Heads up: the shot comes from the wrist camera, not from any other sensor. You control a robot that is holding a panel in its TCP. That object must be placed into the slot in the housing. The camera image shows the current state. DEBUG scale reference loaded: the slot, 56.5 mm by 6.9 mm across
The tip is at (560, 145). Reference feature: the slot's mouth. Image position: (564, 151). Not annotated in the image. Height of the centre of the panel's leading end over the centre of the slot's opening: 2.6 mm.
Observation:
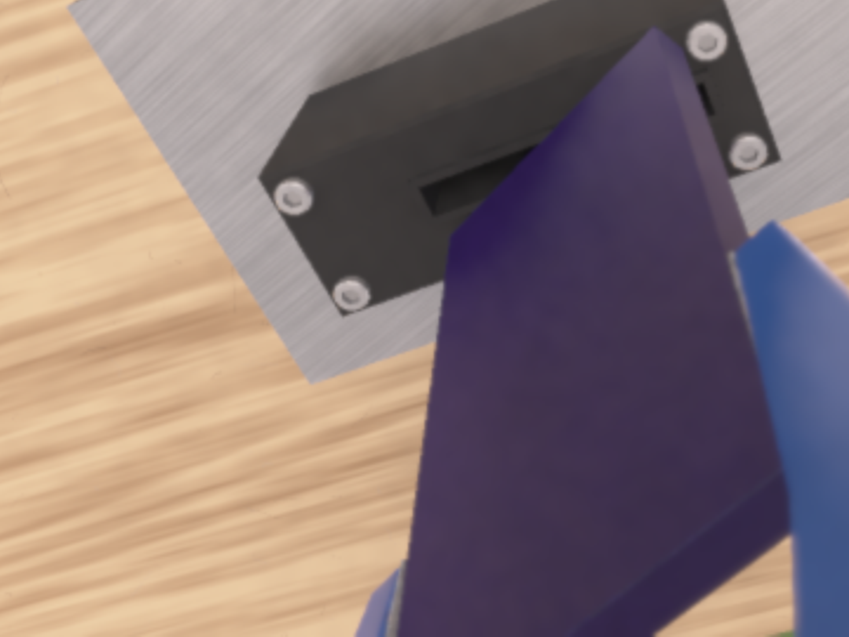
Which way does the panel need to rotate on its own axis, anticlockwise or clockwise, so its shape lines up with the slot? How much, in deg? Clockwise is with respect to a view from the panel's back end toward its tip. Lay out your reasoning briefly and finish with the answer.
Across its tip, its midline runs from (547, 135) to (574, 155)
Matched to the slot, that would run from (553, 131) to (567, 160)
So it's rolled about 27° anticlockwise
=> 27° clockwise
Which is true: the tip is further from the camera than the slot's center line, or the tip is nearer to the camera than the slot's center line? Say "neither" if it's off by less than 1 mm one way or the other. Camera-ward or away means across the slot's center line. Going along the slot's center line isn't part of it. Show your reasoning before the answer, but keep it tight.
Tip at (560, 145), slot at (564, 151)
Gap along the axis ≈ 2.6 mm
Pushed straight in, it lands at (560, 139)
Its miss has a component of 12.5 px nearer to the camera
Scale that way ≈ 4.88 px/mm
Offset = 12.5 / 4.88 = 2.6 mm
=> nearer
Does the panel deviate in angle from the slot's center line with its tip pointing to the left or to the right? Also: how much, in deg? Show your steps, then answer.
Tip at (560, 145)
50 mm back along its center line: (571, 337)
If it were straight, that would be at (561, 319)
The difference has a component of 9.6 px to the right
At about 7.63 px/mm, that's 9.6 / 7.63 = 1.3 mm
Its back end leans asin(1.3 / 50) = 1° that way, so its tip points to the left
=> 1° left
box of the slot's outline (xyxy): [417, 81, 715, 217]
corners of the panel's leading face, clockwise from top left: (654, 25), (681, 48), (477, 253), (450, 235)
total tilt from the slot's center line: 4°
